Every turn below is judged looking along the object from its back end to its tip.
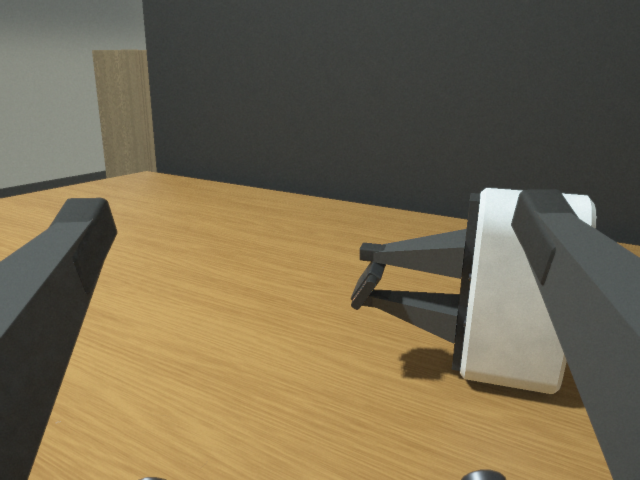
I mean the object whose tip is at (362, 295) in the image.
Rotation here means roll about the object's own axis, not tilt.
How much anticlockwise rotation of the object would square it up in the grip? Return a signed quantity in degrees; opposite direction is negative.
-30

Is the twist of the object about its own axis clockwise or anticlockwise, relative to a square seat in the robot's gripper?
Anticlockwise
